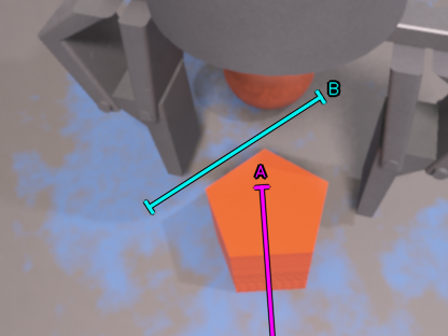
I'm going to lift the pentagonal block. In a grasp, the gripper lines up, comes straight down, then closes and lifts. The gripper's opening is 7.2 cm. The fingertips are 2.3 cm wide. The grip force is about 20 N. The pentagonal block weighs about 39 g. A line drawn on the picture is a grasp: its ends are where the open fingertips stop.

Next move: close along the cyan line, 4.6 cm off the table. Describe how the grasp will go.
The fingers miss it, and close on air.
